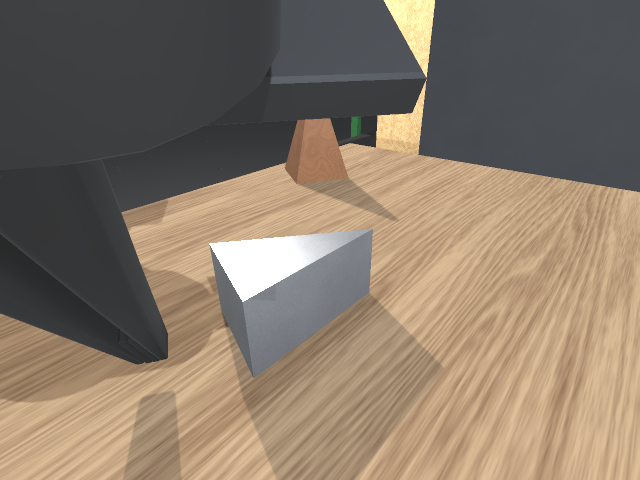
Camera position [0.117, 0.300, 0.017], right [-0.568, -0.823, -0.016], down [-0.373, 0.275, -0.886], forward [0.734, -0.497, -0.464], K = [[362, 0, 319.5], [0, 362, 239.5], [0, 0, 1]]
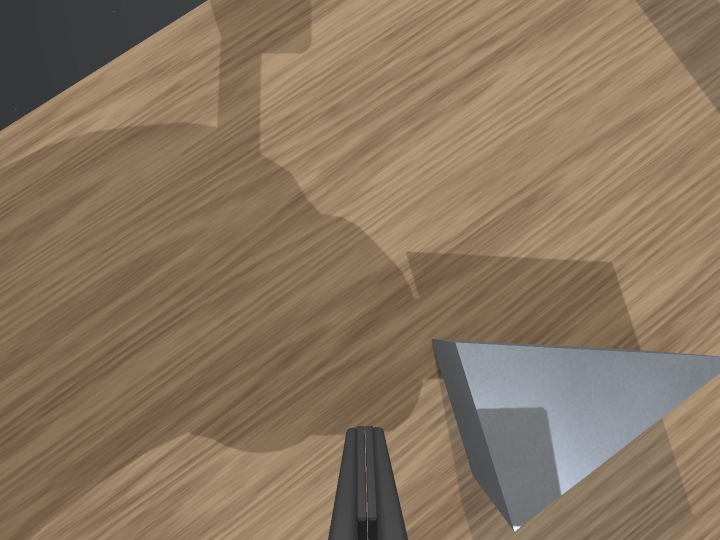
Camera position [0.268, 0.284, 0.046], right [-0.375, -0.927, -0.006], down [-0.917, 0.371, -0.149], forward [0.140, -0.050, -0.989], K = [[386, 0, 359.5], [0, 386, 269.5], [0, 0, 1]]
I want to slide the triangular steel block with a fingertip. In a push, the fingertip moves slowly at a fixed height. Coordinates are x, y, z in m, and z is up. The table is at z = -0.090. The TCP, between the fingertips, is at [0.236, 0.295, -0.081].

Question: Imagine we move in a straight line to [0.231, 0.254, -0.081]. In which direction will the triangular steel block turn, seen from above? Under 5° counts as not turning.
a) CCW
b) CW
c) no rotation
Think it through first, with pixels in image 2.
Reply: The push goes from [365, 437] to [493, 400].
In image 2, it goes mostly right.
The center of mass is at [538, 395]. Projected to the push's height, it's at [526, 391].
The push's line passes through the center of mass.
Pushing right, through the center of mass, slides it with almost no turn.
Answer: c
